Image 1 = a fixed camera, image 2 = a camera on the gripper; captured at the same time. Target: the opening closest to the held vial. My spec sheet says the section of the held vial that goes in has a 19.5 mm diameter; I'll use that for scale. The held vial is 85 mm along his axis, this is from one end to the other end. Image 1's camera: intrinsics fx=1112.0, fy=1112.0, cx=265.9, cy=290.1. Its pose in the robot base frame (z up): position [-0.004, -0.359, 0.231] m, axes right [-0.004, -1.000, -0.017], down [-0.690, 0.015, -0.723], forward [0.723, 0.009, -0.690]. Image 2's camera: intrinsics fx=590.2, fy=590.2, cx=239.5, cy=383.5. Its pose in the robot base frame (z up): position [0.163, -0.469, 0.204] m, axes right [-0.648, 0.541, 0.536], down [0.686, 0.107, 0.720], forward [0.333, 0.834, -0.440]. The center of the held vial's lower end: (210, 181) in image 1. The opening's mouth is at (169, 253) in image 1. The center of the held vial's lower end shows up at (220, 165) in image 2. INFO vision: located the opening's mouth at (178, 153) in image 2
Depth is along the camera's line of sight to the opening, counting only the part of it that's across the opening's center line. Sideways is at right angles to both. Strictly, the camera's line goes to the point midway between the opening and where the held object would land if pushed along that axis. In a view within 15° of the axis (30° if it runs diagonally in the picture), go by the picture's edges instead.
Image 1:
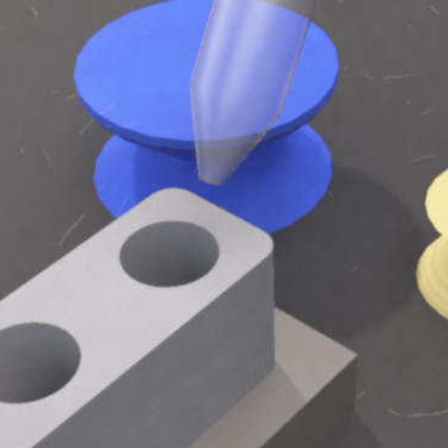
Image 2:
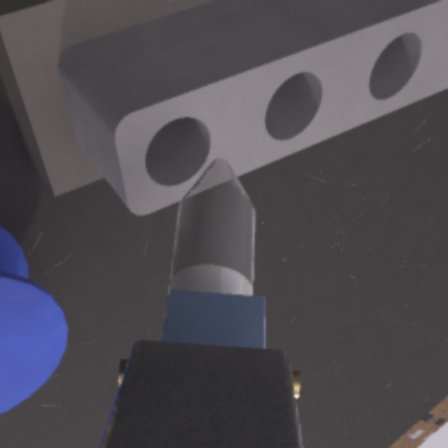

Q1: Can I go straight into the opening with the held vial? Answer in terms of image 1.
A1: Not yet. Tilt the held vial's back end 21° left and 28° to the near side, pivoting on its leading end. Shift the held vial 10.2 mm left and 9.2 mm to the far side. Then slide it straight in.
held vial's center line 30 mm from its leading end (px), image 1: (253, 40)
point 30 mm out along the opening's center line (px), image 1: (158, 146)
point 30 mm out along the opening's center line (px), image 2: (230, 210)
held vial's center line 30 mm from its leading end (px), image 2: (214, 252)
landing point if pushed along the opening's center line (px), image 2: (171, 113)
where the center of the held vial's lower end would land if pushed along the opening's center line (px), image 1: (216, 276)
